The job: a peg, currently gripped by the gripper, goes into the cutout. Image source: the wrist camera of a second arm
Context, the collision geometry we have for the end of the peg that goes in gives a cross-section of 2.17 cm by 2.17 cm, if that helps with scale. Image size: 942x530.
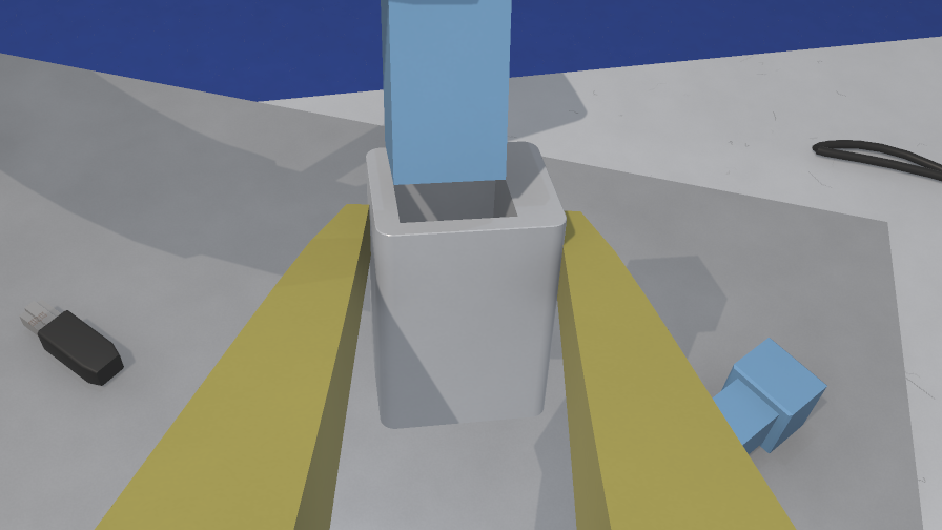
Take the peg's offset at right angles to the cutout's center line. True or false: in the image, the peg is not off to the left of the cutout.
False
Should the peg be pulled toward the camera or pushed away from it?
pulled
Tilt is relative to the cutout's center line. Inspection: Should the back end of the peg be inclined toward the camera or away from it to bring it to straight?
The back end should be inclined 9° toward the camera.
